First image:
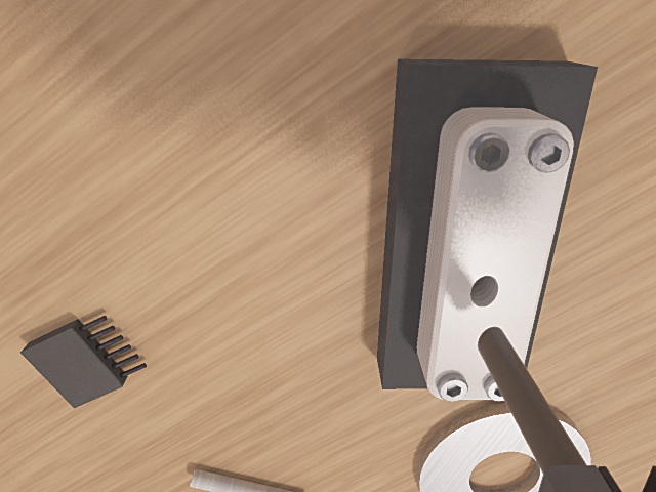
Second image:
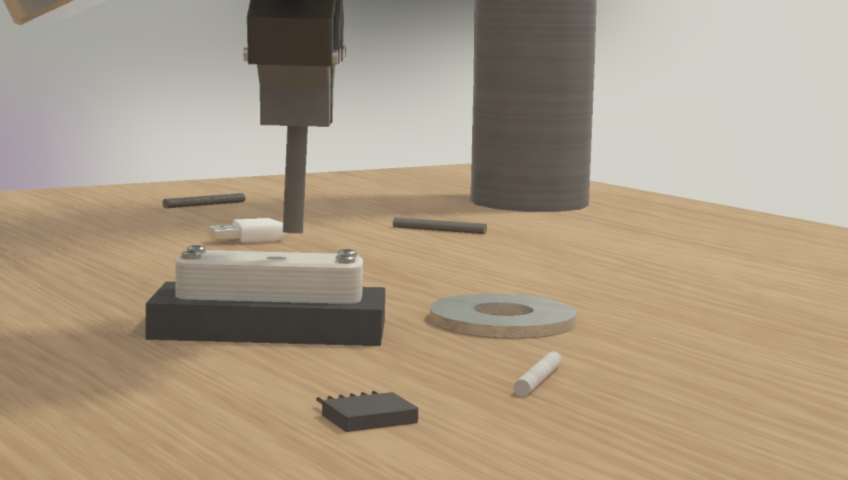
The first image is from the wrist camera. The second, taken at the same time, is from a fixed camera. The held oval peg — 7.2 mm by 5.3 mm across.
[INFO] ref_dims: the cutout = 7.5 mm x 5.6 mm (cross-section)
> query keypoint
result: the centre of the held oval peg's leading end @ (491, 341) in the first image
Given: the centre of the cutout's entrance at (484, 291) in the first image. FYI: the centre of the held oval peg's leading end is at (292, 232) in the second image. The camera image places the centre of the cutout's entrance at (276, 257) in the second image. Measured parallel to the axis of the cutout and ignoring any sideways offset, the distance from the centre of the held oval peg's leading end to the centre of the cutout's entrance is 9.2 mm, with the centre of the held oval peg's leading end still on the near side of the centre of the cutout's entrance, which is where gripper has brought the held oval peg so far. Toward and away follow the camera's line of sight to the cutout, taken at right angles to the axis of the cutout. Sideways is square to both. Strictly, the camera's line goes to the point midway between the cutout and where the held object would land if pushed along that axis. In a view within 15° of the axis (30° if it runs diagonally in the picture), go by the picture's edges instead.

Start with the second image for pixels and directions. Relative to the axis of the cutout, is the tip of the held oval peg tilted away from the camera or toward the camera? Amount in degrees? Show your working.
If it were straight, the held oval peg would be seen about 80° from end-on
It's seen about 83° from end-on
Its rear end leans 83 - 80 = 3° away from the camera, so its tip points toward the camera
Answer: 3 deg toward
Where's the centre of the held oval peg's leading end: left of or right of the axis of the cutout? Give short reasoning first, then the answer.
Tip at (292, 232), cutout at (276, 257)
Gap along the axis ≈ 9.2 mm
Pushed straight in, it lands at (292, 258)
Its miss has a component of 16.2 px right
Scale that way ≈ 2.9 px/mm
Offset = 16.2 / 2.9 = 5.6 mm
Answer: Right
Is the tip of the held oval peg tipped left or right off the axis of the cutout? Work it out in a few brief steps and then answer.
Tip at (292, 232)
30 mm back along its center line: (296, 145)
If it were straight, that would be at (293, 145)
The difference has a component of 3.0 px right
At about 2.94 px/mm, that's 3.0 / 2.94 = 1.0 mm
Its rear end leans asin(1.0 / 30) = 2° that way, so its tip points left
Answer: Left
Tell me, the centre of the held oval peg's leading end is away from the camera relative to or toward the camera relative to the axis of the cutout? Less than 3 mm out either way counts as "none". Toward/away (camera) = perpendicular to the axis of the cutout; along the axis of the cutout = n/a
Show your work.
The second image: tip at (292, 232), cutout at (276, 257)
The first image: tip at (491, 341), cutout at (484, 291)
Let g be the gap along the axis, d the offset away from the second image's camera, and s the offset to the right in the second image
s ≈ 5.6 mm
In the second image it looks 8.8 mm out along the axis: 0.98 g + 0.19 d = 8.8
In the first image it looks -3.8 mm across the axis (right is positive): 0.88 d - 0.48 s = -3.8
Solving: g = 9.2 mm, d = -1.3 mm
Answer: none
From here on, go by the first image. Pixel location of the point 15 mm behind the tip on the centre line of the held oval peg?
(524, 399)
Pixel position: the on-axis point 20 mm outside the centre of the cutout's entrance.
(521, 353)
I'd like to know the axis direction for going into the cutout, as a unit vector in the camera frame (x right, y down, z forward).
[-0.02, -0.43, 0.90]
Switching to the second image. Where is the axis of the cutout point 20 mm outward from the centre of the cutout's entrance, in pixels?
(276, 200)
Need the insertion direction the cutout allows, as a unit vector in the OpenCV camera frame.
[-0.03, 0.99, 0.17]
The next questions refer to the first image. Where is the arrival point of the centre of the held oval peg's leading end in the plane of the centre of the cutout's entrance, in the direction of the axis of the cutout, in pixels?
(476, 315)
